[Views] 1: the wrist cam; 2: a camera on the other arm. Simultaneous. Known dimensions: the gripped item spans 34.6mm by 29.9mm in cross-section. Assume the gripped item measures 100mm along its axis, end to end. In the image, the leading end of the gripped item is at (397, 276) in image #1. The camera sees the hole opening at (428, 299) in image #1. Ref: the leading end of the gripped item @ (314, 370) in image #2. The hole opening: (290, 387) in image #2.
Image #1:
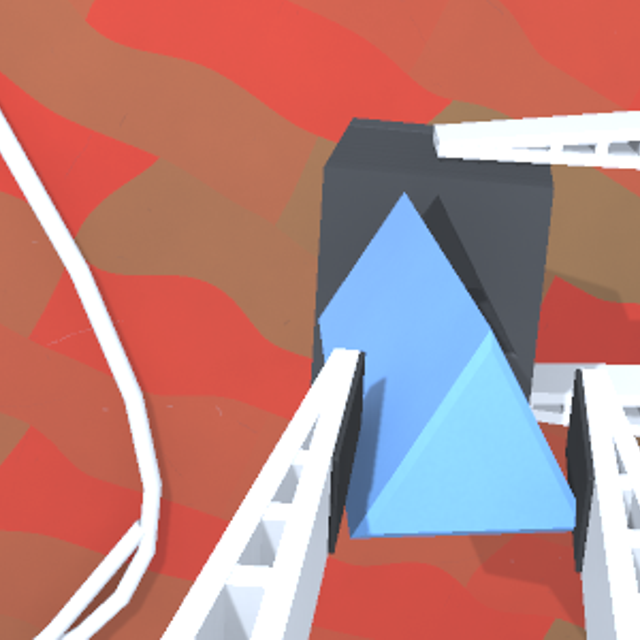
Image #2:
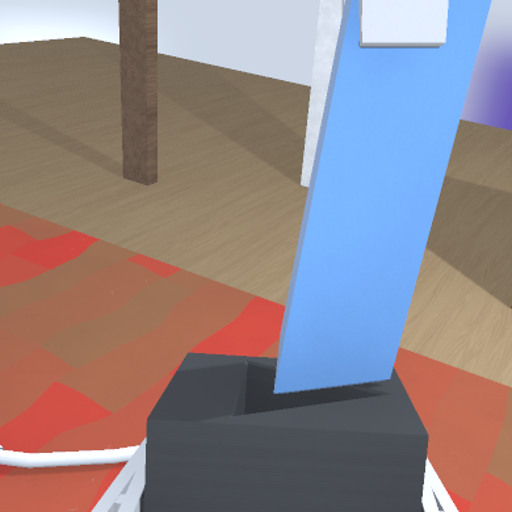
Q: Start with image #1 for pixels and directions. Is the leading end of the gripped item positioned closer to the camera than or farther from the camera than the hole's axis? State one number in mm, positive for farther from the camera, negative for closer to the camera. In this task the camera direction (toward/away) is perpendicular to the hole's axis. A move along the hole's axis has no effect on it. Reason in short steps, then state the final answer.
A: Image #1: leading end at (397, 276), hole at (428, 299)
Image #2: leading end at (314, 370), hole at (290, 387)
Let g be the gap along the axis, d the offset away from image #1's camera, and s the offset to the right in image #1
s ≈ -8.1 mm
In image #1 it looks -4.0 mm out along the axis: 0.39 g + 0.92 d + 0.04 s = -4.0
In image #2 it looks 4.9 mm out along the axis: 0.95 g + 0.03 d - 0.31 s = 4.9
Solving: g = 2.7 mm, d = -5.1 mm
Answer: -5.1

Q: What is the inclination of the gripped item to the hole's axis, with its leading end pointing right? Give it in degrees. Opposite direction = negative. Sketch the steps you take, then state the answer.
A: Leading end at (397, 276)
50 mm back along its center line: (428, 349)
If it were straight, that would be at (372, 377)
The difference has a component of 49.9 px right
At about 5.45 px/mm, that's 49.9 / 5.45 = 9.2 mm
Its back end leans asin(9.2 / 50) = 11° that way, so its leading end points left
Answer: -11

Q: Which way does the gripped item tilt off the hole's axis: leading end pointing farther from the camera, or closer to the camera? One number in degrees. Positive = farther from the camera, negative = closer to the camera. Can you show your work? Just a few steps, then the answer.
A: Leading end at (397, 276)
50 mm back along its center line: (428, 349)
If it were straight, that would be at (372, 377)
The difference has a component of 34.5 px closer to the camera
At about 5.0 px/mm, that's 34.5 / 5.0 = 6.9 mm
Its back end leans asin(6.9 / 50) = 8° that way, so its leading end points farther from the camera
Answer: 8

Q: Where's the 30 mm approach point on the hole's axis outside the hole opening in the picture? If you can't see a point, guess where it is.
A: (419, 356)

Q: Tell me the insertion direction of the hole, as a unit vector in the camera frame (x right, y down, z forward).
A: [-0.01, -0.24, 0.97]

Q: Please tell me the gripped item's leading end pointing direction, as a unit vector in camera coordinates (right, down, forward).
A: [-0.22, -0.13, 0.97]

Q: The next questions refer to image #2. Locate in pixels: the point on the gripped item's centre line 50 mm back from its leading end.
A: (355, 183)

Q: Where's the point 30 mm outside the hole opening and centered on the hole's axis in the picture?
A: (298, 268)

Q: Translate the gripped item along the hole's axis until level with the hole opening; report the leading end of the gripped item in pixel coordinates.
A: (313, 380)

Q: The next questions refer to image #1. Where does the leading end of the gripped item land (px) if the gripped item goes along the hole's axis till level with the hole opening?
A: (398, 272)

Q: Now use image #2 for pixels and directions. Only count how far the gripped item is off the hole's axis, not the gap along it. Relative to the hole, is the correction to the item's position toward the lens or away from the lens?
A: Toward the lens

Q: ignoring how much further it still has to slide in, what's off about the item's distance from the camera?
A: it's too far
